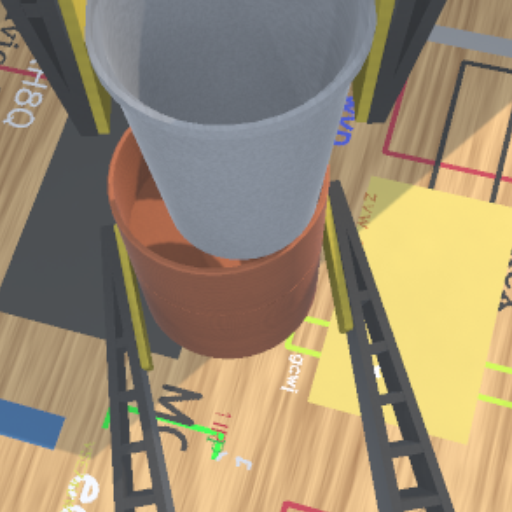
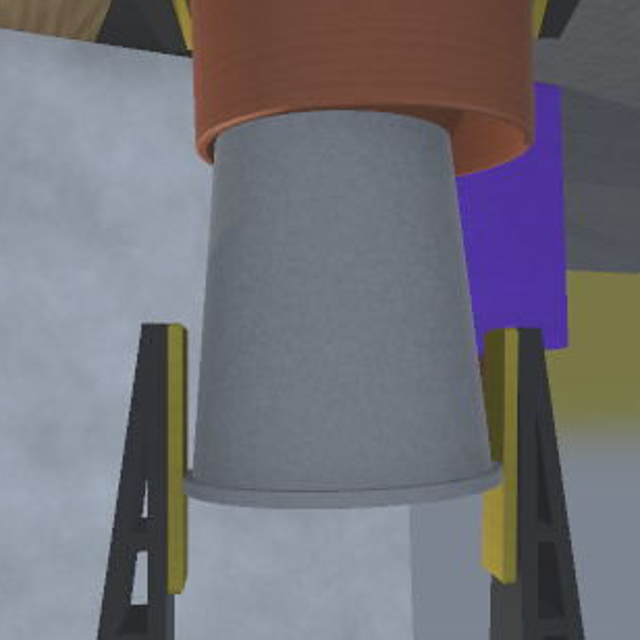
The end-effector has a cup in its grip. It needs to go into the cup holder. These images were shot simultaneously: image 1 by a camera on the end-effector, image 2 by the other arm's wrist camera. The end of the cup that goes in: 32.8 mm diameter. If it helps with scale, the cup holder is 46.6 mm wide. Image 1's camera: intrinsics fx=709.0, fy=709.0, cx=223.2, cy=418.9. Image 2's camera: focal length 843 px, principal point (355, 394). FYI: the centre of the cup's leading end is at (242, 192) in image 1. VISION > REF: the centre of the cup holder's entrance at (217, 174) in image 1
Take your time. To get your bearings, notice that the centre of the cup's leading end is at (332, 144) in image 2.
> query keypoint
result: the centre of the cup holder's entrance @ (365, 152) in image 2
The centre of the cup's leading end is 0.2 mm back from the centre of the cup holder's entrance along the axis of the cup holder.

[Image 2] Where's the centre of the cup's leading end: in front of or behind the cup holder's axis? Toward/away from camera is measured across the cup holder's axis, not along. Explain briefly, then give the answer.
Image 2: leading end at (332, 144), cup holder at (365, 152)
Image 1: leading end at (242, 192), cup holder at (217, 174)
Let g be the gap along the axis, d the offset away from image 2's camera, and s the offset to the right in image 2
s ≈ -4.6 mm
In image 2 it looks -1.3 mm out along the axis: 0.97 g + 0.23 d = -1.3
In image 1 it looks -4.5 mm out along the axis: 0.59 g + 0.8 d - 0.04 s = -4.5
Solving: g = 0.1 mm, d = -5.9 mm
So: In front
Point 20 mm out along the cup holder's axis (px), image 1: (209, 109)
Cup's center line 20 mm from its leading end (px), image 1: (237, 130)
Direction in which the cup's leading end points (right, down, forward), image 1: [0.07, 0.29, 0.95]
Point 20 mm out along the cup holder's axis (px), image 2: (368, 288)
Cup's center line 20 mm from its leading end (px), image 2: (337, 287)
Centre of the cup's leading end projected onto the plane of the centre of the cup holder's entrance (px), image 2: (332, 143)
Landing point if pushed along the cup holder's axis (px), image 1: (242, 193)
